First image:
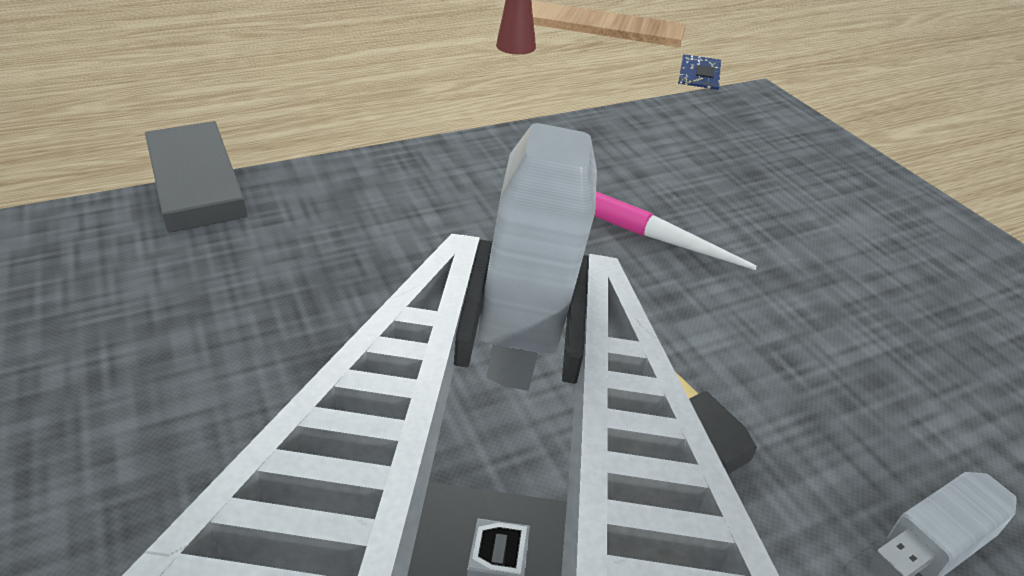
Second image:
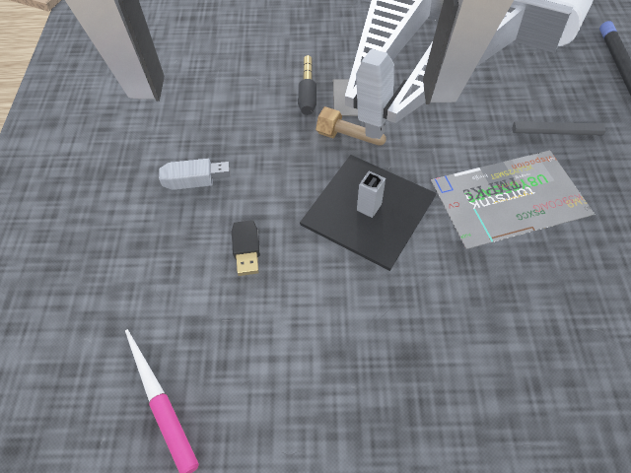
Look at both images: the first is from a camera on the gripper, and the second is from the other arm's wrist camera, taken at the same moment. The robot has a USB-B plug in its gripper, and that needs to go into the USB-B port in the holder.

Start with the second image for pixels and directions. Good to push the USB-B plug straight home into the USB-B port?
No. Tilt the USB-B plug's tail end 5.5° to the right and 2.3° toward the viewer, pivoting on its tip. Shift the USB-B plug 1.4 mm to the right and 5.5 mm away from the viewer. Then guide it straight in.
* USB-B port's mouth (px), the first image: [499, 546]
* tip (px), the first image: [509, 370]
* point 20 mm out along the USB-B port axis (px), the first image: [503, 487]
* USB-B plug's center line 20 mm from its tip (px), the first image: [529, 281]
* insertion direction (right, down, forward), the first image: [-0.06, 0.76, 0.64]
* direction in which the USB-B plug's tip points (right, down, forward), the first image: [-0.16, 0.75, 0.64]
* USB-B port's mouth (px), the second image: [372, 181]
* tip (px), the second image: [375, 133]
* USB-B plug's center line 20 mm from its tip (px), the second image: [375, 101]
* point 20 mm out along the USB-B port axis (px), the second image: [375, 158]
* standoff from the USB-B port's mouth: 45.3 mm
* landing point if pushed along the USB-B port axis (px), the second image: [369, 188]
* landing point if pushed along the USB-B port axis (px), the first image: [499, 521]
